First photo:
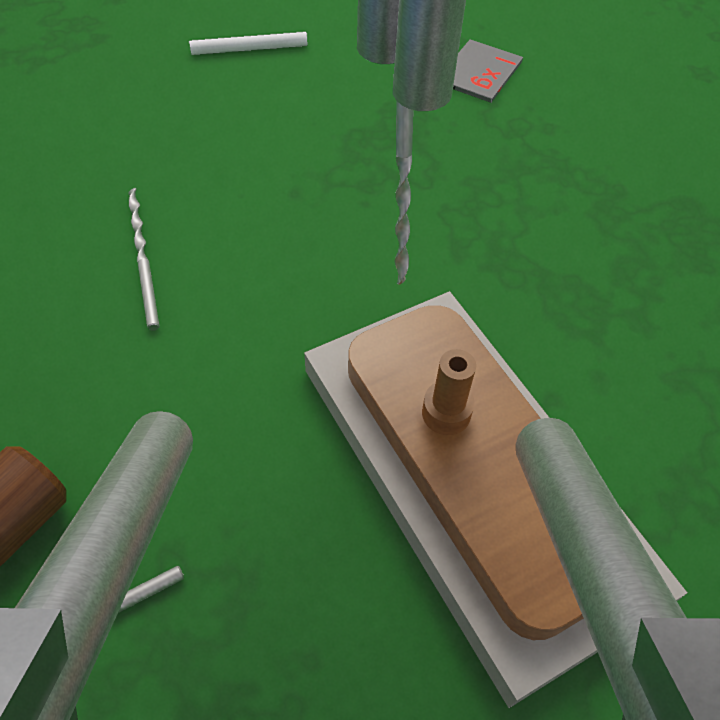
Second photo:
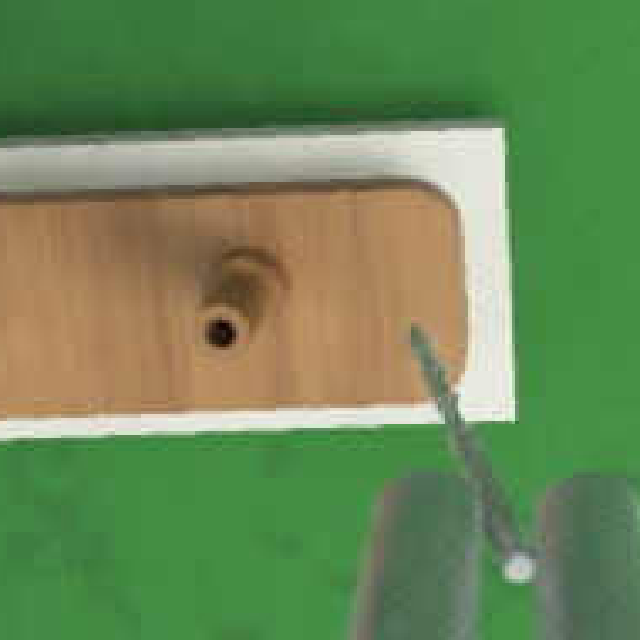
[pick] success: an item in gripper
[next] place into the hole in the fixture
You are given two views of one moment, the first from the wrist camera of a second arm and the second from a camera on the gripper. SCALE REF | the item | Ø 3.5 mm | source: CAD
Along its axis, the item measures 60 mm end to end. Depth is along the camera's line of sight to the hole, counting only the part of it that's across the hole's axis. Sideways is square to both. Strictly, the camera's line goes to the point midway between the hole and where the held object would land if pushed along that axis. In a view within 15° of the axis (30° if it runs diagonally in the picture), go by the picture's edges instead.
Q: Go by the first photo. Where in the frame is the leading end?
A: [401, 280]
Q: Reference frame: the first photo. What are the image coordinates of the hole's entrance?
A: [458, 364]
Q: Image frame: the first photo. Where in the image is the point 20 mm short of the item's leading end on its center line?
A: [402, 209]
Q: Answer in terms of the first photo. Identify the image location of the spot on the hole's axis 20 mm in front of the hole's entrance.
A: [470, 309]
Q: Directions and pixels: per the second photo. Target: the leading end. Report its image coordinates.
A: [418, 333]
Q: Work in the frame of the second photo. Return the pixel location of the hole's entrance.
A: [220, 333]
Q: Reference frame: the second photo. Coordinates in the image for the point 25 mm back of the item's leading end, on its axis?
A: [452, 412]
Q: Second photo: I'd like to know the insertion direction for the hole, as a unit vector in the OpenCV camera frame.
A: [0.00, -0.35, 0.94]
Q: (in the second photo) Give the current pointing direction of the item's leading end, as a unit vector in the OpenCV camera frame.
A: [-0.23, -0.40, 0.89]
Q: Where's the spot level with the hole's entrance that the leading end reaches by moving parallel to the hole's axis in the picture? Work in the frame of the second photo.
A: [418, 332]
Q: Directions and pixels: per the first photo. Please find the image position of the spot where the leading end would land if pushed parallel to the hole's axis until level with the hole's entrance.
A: [401, 282]
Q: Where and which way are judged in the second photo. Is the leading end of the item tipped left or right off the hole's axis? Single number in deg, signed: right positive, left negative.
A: -13.8
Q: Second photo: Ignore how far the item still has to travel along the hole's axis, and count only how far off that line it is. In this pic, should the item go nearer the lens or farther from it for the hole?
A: Farther
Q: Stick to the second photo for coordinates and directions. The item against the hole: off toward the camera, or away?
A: toward the camera
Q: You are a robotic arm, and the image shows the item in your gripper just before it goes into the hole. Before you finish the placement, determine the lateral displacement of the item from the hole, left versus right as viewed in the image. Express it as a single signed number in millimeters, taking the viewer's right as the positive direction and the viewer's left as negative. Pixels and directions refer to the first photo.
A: -16 mm
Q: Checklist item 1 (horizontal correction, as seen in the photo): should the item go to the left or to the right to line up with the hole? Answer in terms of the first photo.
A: Right
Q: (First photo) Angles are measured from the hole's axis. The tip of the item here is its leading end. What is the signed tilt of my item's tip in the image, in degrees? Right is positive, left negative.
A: 4.9°
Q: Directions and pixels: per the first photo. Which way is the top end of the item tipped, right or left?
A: It's tipped left.
